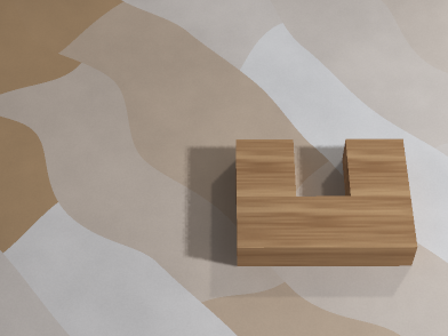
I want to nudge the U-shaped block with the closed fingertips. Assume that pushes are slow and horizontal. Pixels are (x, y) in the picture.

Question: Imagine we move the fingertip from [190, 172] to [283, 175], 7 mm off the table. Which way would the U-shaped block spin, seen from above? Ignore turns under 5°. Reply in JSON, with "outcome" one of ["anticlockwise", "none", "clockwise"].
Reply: {"outcome": "clockwise"}

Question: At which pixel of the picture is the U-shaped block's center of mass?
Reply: [322, 206]
